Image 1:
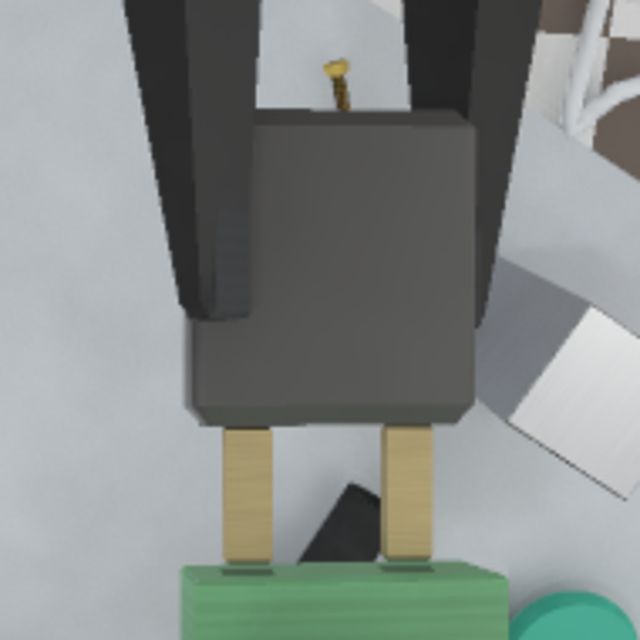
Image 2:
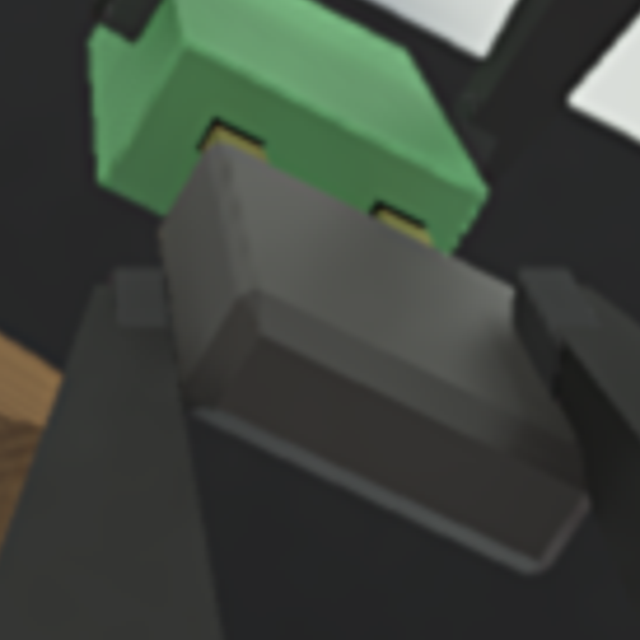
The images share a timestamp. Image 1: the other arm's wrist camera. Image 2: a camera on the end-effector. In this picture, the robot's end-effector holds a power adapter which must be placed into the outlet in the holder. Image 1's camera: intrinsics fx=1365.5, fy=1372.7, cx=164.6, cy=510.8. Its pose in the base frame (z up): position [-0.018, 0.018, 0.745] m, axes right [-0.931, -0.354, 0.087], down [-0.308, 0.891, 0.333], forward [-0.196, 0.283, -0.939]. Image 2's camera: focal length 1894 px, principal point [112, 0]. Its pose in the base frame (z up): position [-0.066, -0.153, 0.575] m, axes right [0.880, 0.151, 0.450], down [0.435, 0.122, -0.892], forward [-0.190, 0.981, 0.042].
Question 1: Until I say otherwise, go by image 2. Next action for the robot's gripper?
It's lined up and straight, so guide it straight in.
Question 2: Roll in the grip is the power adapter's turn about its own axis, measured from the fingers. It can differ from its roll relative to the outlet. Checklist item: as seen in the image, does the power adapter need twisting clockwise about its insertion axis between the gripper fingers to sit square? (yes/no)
No
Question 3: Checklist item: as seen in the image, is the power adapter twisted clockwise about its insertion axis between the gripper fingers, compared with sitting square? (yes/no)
Yes
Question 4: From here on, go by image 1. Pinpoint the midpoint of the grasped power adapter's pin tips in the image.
[327, 561]
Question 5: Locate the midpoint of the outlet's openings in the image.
[327, 570]
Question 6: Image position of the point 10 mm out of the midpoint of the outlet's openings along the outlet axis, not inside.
[327, 496]
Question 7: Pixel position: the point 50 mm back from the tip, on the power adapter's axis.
[326, 187]
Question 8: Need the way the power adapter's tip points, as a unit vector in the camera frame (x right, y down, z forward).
[0.01, 1.00, 0.06]
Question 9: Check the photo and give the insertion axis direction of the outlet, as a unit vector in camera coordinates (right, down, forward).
[0.01, 1.00, 0.06]
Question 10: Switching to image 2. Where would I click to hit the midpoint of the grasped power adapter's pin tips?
[313, 191]
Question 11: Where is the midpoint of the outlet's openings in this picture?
[312, 186]
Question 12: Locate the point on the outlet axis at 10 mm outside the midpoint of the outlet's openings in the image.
[324, 219]
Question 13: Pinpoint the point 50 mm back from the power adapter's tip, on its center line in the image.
[384, 398]
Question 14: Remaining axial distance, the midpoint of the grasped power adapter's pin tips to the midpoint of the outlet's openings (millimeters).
1 mm
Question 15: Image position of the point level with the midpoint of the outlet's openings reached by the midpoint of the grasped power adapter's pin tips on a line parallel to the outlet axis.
[311, 187]
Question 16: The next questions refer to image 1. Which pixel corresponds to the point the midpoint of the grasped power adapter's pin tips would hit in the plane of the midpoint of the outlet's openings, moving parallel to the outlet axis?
[327, 570]
